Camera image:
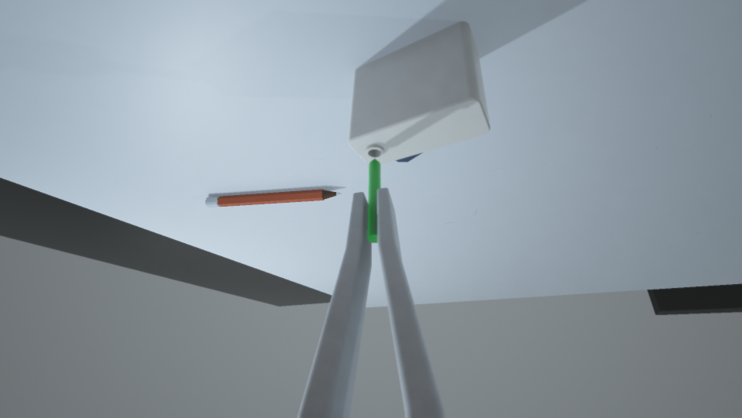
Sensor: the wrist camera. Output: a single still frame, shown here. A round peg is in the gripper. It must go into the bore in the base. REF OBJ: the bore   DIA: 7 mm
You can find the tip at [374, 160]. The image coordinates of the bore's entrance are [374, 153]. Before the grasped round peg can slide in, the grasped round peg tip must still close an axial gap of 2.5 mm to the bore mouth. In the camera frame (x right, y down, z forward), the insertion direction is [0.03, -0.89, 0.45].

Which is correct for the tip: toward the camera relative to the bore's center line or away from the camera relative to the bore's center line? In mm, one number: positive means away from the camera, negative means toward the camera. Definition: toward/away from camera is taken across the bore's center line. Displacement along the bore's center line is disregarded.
2.4

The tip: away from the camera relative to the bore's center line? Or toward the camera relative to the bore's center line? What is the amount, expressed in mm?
away, 2.4 mm

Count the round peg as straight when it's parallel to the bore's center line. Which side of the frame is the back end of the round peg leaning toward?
Right

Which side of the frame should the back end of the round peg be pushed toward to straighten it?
Left

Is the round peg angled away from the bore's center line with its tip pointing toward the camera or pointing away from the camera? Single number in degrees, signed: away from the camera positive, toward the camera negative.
15

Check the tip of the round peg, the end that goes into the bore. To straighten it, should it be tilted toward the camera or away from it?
Toward the camera
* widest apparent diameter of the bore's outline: 14 px
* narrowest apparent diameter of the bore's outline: 8 px
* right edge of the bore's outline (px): [381, 153]
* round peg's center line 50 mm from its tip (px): [374, 237]
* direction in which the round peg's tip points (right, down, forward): [0.00, -0.75, 0.66]
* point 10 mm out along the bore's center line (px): [374, 169]
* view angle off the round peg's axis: 40°
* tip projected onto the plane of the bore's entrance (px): [374, 156]
